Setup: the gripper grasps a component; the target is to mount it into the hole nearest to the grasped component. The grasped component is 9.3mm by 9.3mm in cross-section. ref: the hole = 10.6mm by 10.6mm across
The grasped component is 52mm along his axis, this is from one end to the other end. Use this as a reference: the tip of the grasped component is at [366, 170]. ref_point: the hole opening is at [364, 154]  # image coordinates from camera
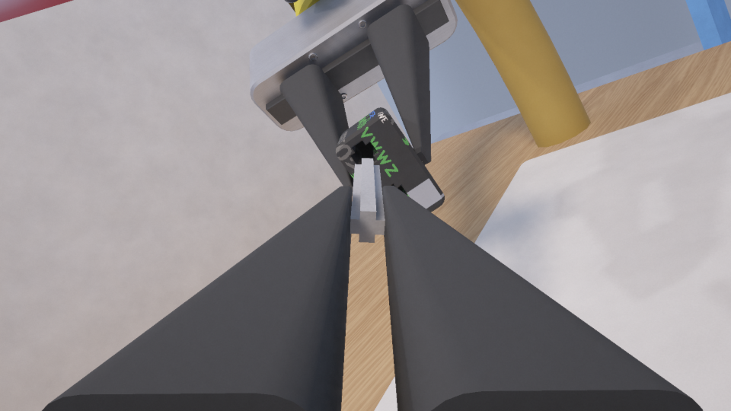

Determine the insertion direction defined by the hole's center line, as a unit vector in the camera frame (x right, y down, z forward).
[0.00, -0.29, 0.96]
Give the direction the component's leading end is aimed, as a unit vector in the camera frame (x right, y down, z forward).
[0.00, -0.37, 0.93]
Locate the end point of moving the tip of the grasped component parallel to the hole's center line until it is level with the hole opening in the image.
[366, 159]
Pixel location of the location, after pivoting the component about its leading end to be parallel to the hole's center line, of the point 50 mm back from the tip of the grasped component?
[367, 208]
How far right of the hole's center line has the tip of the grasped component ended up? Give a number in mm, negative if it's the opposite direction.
1
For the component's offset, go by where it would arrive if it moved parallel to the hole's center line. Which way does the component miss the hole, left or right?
right
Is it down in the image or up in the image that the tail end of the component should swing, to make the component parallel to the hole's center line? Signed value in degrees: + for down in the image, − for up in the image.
-5
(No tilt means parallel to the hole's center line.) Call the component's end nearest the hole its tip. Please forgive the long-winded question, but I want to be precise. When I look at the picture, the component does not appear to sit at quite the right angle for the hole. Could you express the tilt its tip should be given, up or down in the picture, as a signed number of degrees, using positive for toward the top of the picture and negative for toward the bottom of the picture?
-5°
